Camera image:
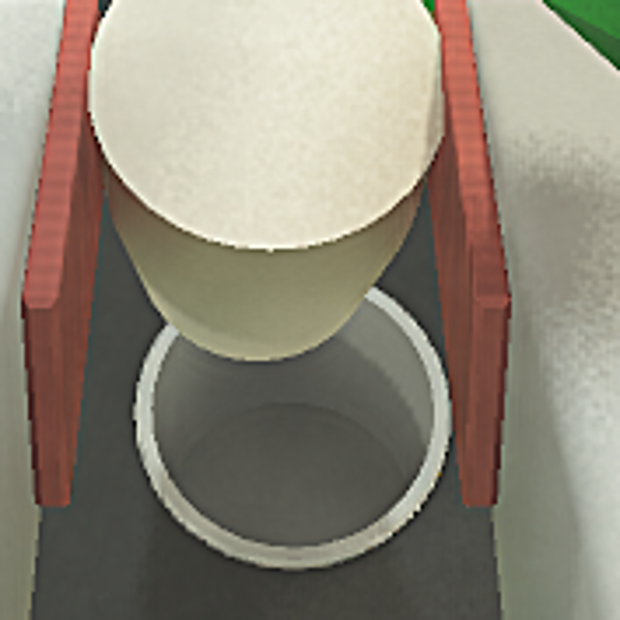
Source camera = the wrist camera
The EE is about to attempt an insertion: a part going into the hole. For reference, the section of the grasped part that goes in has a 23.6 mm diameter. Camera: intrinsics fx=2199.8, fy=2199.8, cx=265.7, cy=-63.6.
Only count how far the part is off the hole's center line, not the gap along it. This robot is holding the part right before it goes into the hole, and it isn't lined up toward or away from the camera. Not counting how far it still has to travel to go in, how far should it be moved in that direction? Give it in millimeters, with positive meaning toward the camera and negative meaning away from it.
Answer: +6 mm

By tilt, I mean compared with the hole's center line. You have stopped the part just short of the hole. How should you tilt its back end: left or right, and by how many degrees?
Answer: Left, 2°

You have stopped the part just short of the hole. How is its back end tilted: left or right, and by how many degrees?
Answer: Right, 2°

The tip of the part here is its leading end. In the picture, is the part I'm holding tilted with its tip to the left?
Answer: Yes

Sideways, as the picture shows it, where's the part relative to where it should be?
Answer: Too far left

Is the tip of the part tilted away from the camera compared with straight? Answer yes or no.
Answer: yes

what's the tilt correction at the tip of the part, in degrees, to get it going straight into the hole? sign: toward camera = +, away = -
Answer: +3°
